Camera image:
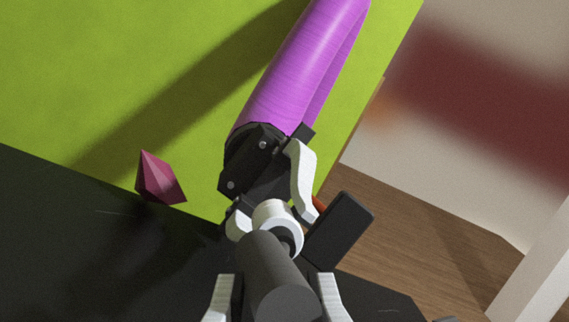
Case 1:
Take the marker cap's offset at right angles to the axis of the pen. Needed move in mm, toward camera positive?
-4.1 mm
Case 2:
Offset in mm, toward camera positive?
4.1 mm
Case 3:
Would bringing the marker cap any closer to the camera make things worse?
Yes
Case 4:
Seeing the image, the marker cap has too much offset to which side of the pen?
The left
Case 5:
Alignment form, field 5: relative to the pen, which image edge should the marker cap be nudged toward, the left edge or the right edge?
Right edge
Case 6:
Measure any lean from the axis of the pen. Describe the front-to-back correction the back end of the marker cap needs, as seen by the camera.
Leaning away from the camera
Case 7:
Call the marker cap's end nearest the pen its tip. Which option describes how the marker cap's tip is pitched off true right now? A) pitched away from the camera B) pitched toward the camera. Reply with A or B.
A
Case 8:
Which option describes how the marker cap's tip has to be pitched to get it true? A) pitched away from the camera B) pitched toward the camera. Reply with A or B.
B
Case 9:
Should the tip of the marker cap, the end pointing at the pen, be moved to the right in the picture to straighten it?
Yes
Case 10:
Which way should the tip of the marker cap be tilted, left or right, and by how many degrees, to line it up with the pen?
Right, 6 degrees
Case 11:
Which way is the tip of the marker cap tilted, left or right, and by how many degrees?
Left, 6 degrees
